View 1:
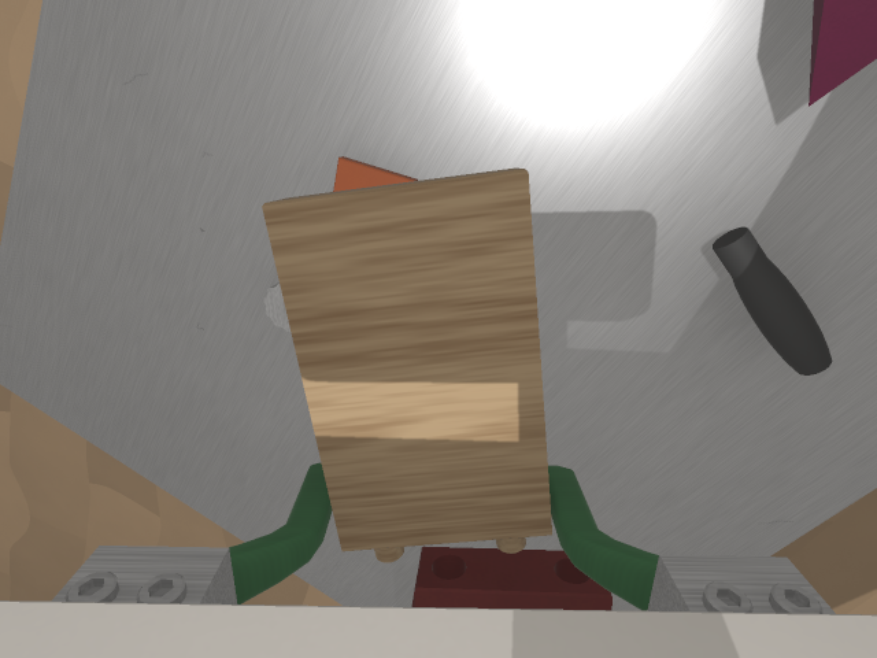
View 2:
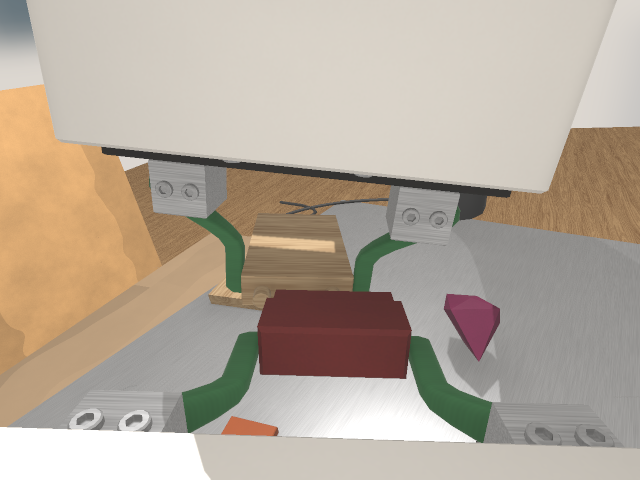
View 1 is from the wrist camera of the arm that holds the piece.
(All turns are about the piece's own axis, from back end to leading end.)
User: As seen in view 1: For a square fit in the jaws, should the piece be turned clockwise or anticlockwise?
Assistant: Anticlockwise
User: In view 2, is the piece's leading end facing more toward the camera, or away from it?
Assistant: Toward
